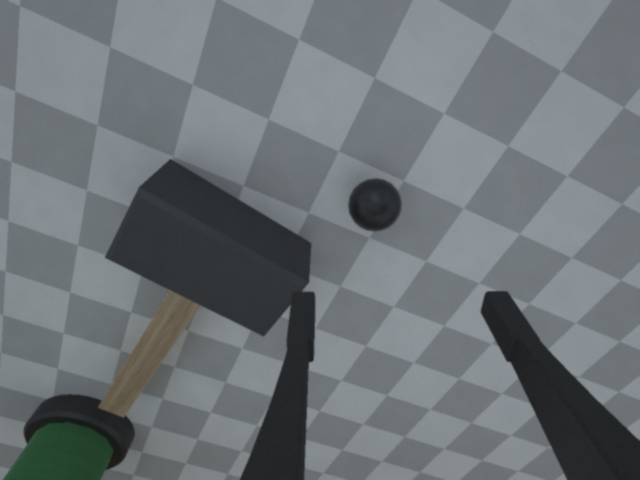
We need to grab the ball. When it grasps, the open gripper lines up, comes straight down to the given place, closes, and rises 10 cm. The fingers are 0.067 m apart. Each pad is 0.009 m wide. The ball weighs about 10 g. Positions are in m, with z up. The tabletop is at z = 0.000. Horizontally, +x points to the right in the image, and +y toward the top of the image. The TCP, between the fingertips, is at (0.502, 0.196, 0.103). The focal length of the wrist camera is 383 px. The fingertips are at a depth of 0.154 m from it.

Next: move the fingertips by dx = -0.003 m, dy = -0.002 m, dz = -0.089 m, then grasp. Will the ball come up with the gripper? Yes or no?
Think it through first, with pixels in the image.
Open fingertips: (314, 211) and (424, 210)
Their height above the table: 0.014 m
Way in: clear.
The fingers overlap it by 0.018 m from their tips.
Width at the pads: 0.031 m
Once gripped, the pads press on it about 10° from head-on.
Weight: about 10 g
Center of mass: (374, 205), 0.005 m horizontally from the middle of where it's gripped
The pads can hold that.
Answer: Yes
